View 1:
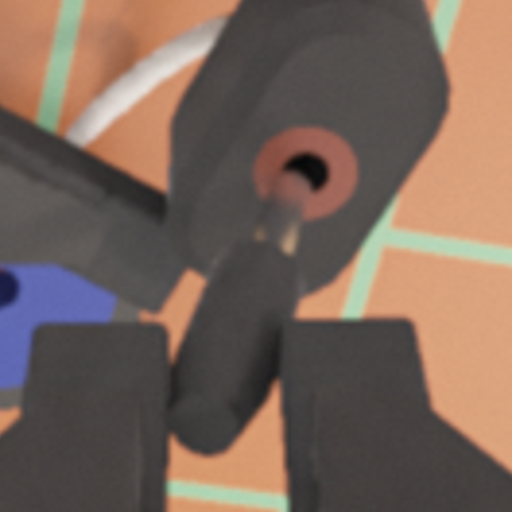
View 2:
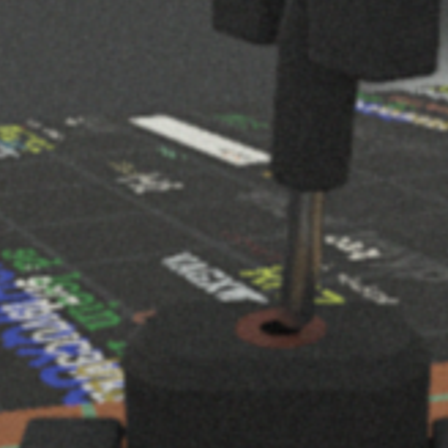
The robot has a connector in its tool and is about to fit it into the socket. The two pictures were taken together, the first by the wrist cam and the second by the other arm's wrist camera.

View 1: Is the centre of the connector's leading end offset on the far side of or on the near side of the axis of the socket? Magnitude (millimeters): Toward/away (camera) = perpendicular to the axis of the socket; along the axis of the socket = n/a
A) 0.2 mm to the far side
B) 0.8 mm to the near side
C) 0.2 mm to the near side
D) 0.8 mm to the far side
D
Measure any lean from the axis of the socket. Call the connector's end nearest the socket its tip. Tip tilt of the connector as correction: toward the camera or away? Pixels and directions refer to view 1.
As correction, the tip should be tilted 4° toward the camera.
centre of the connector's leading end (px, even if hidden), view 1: (291, 189)
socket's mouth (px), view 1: (305, 173)
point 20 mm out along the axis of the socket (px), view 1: (318, 287)
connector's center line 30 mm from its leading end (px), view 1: (229, 357)
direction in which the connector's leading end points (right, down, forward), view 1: [0.21, -0.33, 0.92]
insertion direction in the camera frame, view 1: [0.00, -0.38, 0.92]
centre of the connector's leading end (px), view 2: (295, 320)
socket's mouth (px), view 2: (280, 328)
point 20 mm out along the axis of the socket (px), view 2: (281, 148)
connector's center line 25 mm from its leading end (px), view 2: (314, 108)
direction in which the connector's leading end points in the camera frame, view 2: [-0.07, 0.87, 0.49]
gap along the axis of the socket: 1.2 mm
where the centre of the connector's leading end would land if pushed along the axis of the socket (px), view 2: (295, 331)
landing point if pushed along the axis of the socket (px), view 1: (291, 182)
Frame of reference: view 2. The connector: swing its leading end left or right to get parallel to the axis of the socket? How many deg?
right, 4°
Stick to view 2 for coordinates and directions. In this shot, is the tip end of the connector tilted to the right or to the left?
It's tilted to the left.
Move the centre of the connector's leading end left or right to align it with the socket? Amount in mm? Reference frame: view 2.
left, 1.5 mm
